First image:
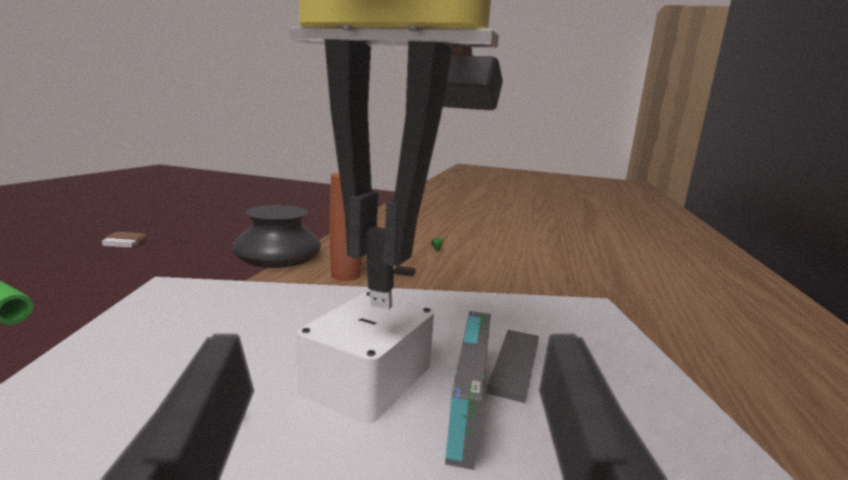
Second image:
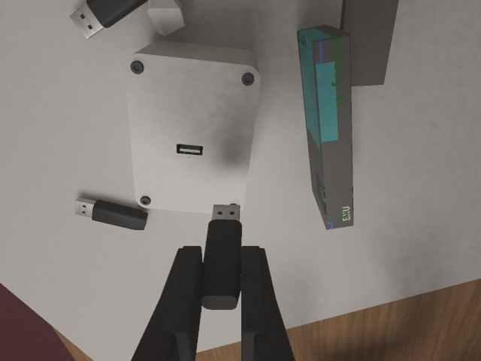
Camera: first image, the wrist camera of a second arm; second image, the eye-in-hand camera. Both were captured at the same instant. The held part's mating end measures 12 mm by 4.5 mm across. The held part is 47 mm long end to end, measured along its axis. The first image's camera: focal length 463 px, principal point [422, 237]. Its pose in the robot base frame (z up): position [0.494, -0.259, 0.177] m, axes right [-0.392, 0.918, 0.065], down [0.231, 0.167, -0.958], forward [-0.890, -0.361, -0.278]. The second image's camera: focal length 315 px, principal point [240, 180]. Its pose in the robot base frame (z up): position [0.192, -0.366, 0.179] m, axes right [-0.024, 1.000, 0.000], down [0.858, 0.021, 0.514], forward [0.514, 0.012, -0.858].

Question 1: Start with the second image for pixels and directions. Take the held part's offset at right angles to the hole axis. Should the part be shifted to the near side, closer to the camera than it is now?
Yes
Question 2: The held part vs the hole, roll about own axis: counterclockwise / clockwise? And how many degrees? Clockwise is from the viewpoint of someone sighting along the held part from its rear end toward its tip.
Counterclockwise, 6 deg
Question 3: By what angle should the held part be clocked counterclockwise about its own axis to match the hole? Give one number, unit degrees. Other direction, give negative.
-6
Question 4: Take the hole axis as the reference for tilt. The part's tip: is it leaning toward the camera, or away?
toward
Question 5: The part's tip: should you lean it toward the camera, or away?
away
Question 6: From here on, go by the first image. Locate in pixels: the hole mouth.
[367, 321]
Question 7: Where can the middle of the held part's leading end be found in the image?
[381, 306]
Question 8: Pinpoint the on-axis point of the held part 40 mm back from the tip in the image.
[379, 242]
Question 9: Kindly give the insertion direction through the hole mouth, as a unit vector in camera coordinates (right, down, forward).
[-0.07, 0.96, 0.28]
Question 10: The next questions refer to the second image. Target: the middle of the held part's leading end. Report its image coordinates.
[226, 208]
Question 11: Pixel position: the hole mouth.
[189, 149]
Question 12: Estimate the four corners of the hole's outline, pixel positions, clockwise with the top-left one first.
[176, 143], [202, 146], [202, 155], [176, 153]
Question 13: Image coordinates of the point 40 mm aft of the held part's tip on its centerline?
[220, 285]
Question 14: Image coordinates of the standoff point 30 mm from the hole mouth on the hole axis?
[179, 182]
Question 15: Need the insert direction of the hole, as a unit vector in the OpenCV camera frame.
[0.00, -0.51, 0.86]
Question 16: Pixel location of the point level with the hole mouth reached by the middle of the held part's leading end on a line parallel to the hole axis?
[228, 182]
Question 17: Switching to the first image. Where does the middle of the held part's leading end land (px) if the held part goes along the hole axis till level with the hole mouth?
[379, 341]
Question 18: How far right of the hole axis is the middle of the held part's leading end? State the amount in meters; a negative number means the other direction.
0.0081
